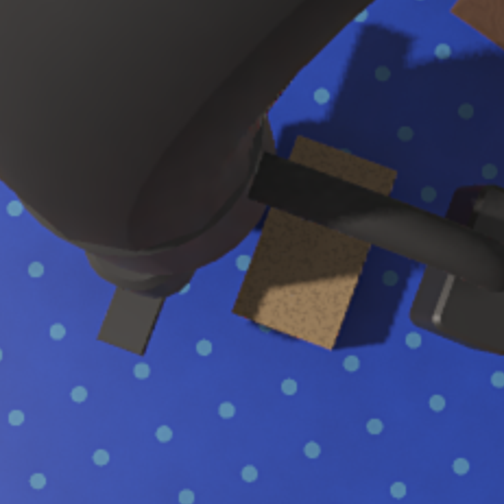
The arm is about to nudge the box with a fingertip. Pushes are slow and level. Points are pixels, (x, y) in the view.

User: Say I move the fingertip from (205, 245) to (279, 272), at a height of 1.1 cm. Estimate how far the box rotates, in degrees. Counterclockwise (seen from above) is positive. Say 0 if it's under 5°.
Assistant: 21

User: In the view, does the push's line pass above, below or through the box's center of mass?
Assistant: Below it

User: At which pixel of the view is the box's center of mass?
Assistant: (315, 243)

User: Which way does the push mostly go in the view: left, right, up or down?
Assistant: right
